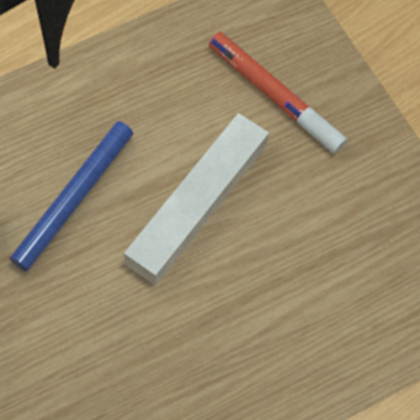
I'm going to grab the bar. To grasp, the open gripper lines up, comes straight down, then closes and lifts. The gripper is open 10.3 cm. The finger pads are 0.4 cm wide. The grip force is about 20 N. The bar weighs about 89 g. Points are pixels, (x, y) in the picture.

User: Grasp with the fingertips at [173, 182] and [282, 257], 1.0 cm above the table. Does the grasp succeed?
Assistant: Yes
